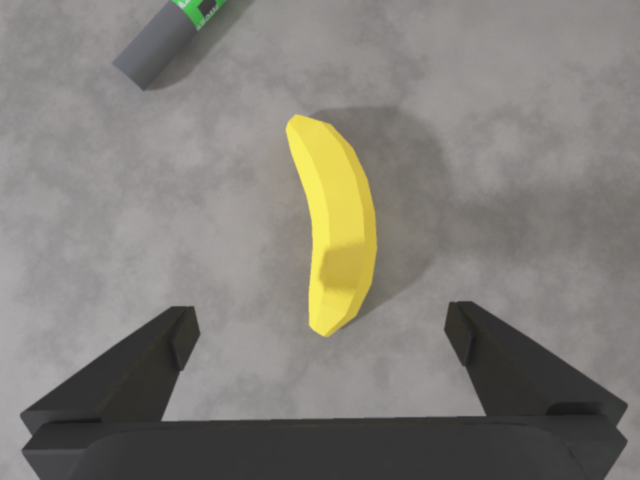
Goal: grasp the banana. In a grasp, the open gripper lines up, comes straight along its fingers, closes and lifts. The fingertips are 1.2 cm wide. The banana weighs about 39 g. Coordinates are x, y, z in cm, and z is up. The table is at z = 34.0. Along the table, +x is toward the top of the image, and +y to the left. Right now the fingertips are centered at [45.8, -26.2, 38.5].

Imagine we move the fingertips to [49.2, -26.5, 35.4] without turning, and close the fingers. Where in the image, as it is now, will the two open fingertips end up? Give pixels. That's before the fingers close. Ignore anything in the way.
[232, 228] and [420, 224]

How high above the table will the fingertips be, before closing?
1.4 cm

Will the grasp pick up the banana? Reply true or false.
true

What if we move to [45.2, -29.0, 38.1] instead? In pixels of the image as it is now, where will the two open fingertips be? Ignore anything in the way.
[283, 335] and [522, 331]

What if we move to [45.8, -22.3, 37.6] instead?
[101, 315] and [328, 311]

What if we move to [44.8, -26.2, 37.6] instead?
[207, 341] and [436, 338]

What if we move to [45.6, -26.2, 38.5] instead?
[197, 324] and [445, 320]

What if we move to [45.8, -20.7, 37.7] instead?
[53, 315] and [282, 311]

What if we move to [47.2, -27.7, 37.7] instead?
[248, 276] and [477, 272]

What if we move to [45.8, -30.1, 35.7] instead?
[314, 308] and [510, 304]
